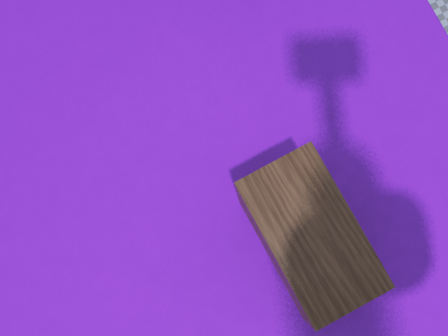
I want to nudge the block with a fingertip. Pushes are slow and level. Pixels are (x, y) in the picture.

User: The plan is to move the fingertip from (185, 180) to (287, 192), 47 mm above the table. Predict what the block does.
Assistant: It slides, and turns clockwise by about 30° (seen from above).
